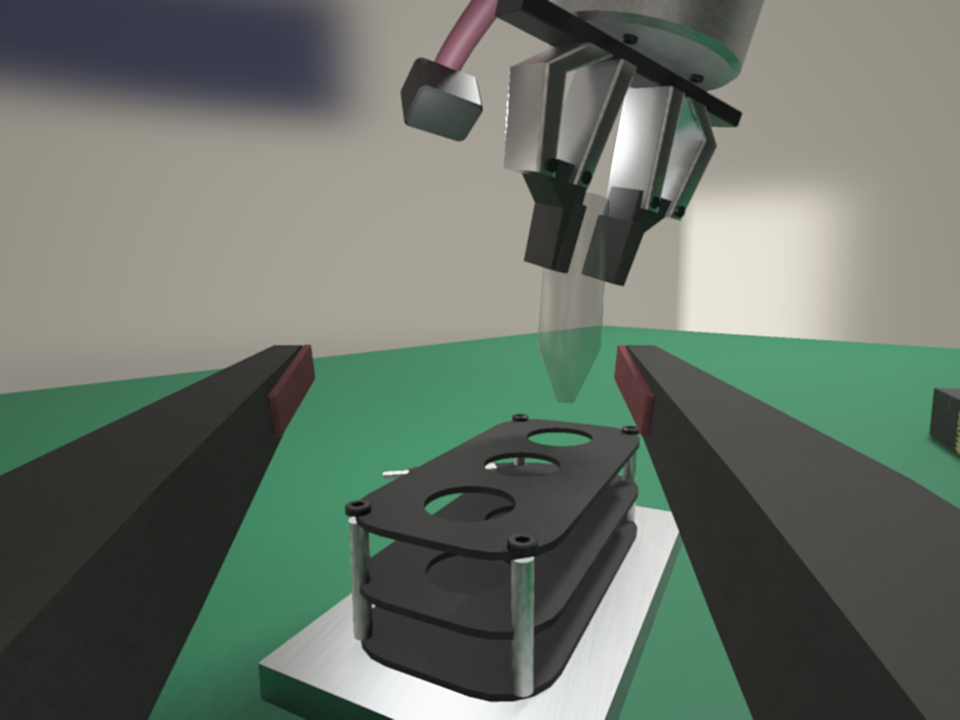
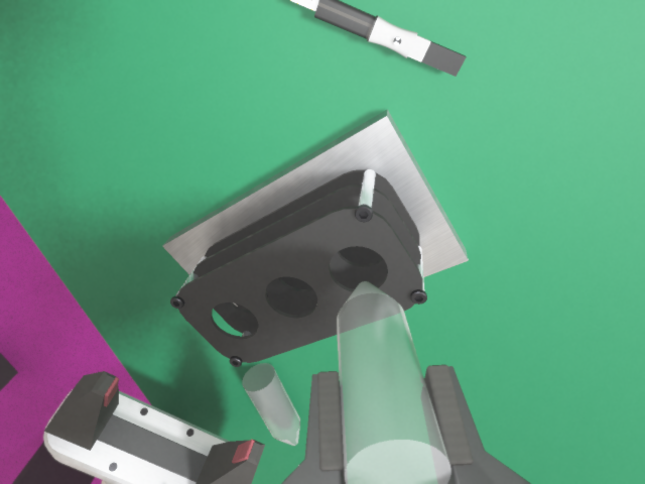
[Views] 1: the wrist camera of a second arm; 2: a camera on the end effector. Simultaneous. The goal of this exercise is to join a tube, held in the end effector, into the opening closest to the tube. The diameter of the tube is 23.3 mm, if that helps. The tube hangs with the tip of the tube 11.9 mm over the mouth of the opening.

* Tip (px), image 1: [565, 402]
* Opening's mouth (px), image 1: [559, 436]
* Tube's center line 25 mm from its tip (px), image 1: [569, 335]
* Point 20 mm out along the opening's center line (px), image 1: [559, 382]
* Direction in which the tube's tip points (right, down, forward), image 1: [-0.07, 1.00, -0.04]
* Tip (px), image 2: [364, 287]
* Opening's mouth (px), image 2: [358, 270]
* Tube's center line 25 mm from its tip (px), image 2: [372, 329]
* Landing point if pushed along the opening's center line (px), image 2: [367, 269]
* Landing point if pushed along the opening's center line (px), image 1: [565, 434]
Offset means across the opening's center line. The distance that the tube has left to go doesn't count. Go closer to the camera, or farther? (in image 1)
Closer.
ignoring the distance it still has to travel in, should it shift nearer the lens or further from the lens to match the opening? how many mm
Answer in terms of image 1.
nearer the lens, 3.1 mm
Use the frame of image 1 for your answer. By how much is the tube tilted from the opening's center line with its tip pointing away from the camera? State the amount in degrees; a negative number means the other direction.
-11
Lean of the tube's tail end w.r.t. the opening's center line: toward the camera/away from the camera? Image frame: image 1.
Away
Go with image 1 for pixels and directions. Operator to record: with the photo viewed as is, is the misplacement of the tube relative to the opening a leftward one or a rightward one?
Rightward
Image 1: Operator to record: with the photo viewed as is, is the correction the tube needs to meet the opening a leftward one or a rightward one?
Leftward
